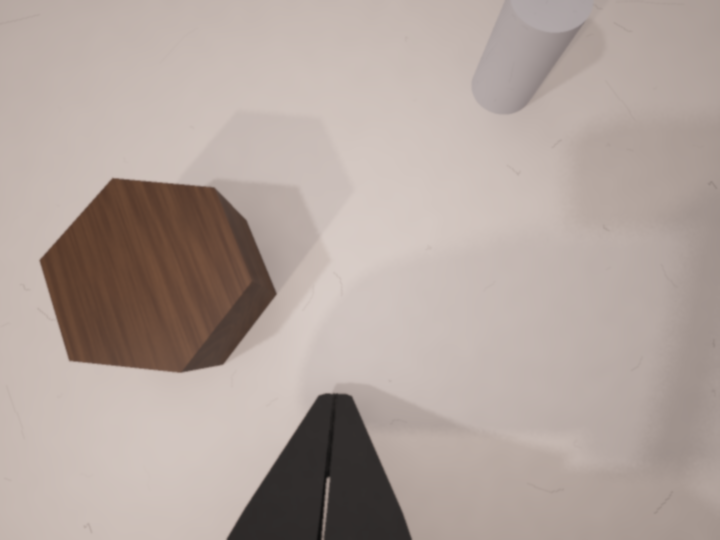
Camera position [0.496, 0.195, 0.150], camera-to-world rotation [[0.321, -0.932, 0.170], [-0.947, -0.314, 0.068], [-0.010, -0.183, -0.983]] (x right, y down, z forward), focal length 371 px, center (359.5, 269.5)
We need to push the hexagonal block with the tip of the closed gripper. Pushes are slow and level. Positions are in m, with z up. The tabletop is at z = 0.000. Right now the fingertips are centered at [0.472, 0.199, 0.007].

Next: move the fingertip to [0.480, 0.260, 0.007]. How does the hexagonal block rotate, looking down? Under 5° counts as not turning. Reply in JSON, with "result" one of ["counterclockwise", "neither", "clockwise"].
{"result": "clockwise"}

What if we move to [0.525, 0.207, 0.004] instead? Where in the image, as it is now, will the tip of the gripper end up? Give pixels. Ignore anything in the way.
[360, 258]

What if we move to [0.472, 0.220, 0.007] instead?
[282, 377]

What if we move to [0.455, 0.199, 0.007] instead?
[320, 442]

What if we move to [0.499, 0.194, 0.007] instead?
[370, 332]

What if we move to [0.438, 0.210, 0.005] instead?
[273, 479]
